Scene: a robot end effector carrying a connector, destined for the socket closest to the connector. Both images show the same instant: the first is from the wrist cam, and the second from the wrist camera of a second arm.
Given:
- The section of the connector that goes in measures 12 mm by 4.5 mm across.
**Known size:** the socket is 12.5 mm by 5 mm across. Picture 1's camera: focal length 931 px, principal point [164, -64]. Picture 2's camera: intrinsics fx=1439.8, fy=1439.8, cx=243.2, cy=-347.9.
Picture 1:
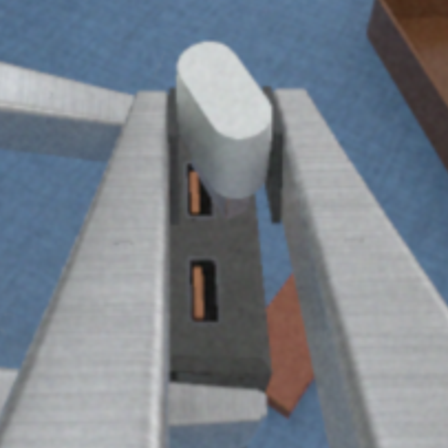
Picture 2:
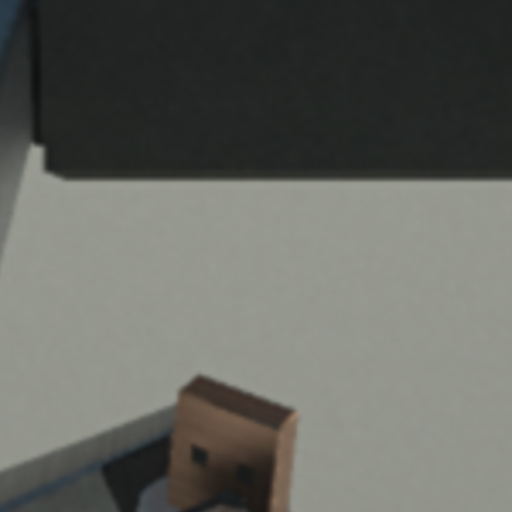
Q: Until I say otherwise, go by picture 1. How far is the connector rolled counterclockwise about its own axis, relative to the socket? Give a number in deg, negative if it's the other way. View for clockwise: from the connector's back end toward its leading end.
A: 28

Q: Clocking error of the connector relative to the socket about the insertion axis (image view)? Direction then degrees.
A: CCW 28 deg

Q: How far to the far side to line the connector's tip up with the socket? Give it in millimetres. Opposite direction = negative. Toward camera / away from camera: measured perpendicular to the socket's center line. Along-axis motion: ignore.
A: -4

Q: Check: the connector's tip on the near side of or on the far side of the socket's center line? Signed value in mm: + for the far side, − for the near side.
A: 4

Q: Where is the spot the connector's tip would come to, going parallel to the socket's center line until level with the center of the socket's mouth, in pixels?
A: [201, 270]

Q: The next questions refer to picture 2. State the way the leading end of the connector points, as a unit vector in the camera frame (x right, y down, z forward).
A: [0.10, -0.99, -0.01]

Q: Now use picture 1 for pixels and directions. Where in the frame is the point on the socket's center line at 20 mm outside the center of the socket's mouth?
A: [216, 230]

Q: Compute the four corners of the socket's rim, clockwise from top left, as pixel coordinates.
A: [189, 259], [215, 260], [218, 322], [191, 321]

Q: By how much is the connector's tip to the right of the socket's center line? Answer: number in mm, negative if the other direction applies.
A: -1

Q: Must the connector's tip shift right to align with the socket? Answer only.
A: yes

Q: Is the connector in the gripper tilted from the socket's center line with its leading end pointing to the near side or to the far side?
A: far side

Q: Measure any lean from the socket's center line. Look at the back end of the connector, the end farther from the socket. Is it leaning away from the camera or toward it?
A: Toward it

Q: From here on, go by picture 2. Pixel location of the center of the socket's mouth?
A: [197, 146]

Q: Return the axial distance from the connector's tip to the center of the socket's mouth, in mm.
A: 27 mm

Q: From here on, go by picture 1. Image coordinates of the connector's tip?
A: [219, 186]

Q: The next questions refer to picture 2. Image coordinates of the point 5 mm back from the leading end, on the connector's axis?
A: [233, 447]

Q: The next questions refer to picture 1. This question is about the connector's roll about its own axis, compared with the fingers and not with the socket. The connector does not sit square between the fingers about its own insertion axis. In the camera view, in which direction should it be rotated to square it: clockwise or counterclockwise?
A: Clockwise

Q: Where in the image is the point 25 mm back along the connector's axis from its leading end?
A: [223, 104]

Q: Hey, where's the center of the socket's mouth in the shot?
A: [203, 290]

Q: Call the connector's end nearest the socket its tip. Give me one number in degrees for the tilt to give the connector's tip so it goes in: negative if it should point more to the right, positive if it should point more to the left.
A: +5°

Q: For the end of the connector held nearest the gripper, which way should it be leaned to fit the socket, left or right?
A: right

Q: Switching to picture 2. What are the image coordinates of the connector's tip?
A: [238, 399]

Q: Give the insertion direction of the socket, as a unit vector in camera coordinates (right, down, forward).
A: [0.00, -0.99, -0.12]

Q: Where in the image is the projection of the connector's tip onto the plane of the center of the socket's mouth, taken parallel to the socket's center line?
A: [238, 147]

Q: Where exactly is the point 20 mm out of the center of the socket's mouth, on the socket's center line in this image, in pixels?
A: [198, 332]

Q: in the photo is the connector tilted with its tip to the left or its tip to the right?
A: right
